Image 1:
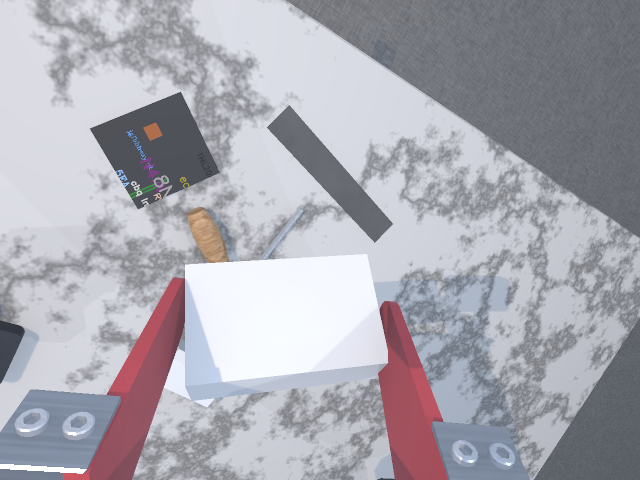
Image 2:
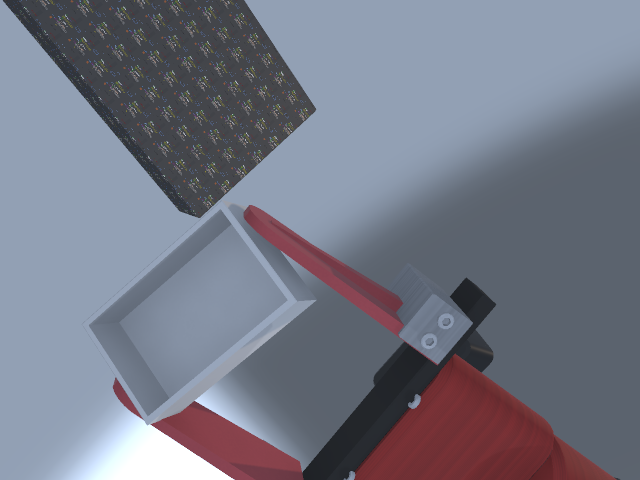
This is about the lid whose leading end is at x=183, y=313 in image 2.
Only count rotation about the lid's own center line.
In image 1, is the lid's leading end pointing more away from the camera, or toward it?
away
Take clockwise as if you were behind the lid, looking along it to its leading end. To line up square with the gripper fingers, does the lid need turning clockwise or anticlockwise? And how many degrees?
clockwise, 11.5°
